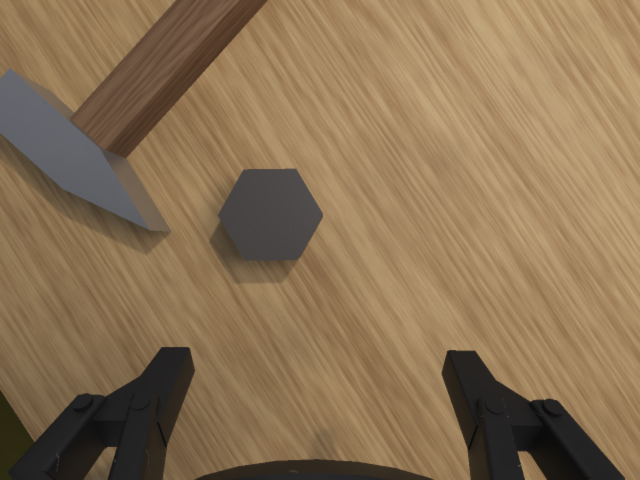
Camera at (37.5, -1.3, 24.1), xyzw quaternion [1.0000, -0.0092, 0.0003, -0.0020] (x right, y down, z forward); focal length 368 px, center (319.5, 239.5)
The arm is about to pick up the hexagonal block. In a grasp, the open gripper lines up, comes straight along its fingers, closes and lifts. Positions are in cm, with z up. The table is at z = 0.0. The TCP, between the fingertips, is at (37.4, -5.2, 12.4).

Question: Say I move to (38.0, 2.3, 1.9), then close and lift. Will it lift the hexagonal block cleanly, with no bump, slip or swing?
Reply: No
